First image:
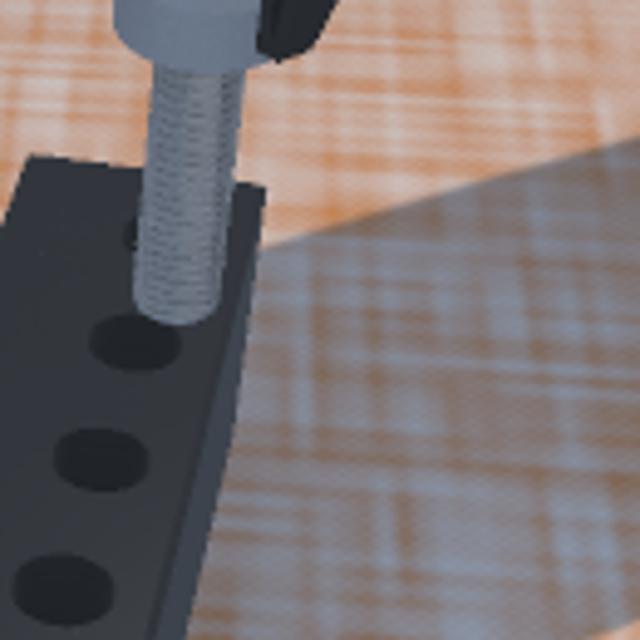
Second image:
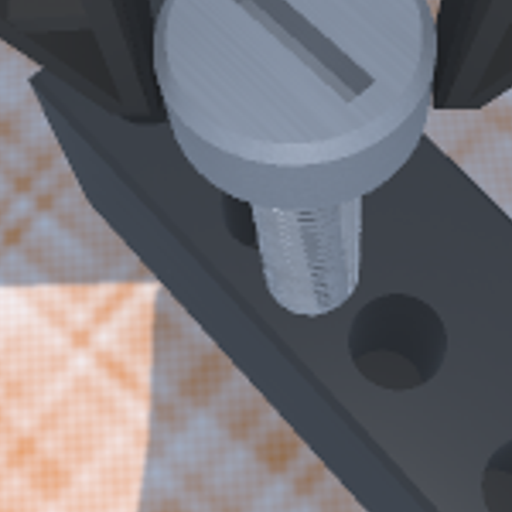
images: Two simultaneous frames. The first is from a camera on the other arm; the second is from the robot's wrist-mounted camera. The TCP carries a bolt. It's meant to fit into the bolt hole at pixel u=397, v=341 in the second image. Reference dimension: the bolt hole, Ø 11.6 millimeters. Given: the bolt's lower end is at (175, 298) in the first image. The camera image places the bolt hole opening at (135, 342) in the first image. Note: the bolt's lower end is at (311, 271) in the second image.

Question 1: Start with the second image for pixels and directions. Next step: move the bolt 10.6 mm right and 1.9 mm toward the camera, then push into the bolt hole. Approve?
Yes. It's already straight, so go ahead.
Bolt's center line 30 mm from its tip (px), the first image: (198, 80)
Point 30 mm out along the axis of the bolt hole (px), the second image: (425, 253)
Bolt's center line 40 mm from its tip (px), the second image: (296, 72)
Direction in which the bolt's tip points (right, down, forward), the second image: [0.12, 0.28, 0.95]
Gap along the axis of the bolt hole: 14.5 mm
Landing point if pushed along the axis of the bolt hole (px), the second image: (310, 311)
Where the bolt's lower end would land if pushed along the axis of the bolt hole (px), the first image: (164, 396)

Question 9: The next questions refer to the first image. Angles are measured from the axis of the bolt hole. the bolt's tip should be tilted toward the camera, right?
yes

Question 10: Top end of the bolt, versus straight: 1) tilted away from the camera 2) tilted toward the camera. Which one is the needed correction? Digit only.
1
